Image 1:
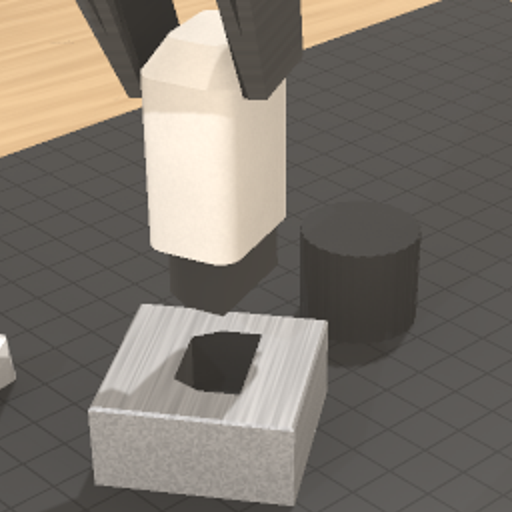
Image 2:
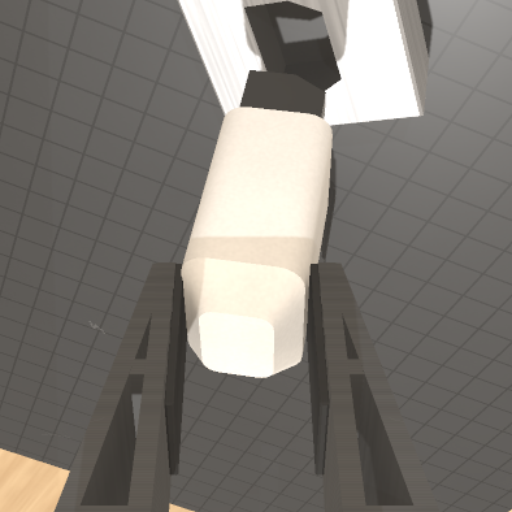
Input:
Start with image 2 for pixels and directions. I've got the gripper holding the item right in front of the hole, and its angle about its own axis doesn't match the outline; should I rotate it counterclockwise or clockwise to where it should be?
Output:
Rotate it 16.3° counterclockwise.

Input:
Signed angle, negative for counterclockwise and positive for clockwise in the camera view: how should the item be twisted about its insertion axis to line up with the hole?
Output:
-16.3°

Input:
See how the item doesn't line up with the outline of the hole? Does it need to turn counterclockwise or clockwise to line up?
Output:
counterclockwise

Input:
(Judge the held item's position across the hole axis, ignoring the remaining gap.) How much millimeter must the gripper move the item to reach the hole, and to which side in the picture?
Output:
1 mm to the left

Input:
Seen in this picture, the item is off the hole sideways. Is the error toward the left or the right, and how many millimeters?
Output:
Toward the right, 1 mm

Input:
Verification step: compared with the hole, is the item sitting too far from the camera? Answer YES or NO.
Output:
YES

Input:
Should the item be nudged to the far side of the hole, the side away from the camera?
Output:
No
